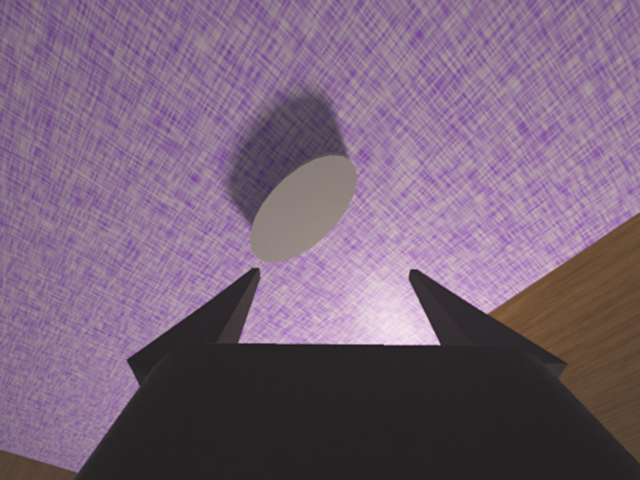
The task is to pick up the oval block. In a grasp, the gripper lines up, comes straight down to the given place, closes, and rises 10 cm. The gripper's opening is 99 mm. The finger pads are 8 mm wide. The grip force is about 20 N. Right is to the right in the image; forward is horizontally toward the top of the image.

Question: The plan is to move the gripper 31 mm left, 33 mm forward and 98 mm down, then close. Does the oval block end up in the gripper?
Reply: No

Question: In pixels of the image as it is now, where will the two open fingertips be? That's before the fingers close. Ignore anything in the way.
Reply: (249, 189) and (349, 190)
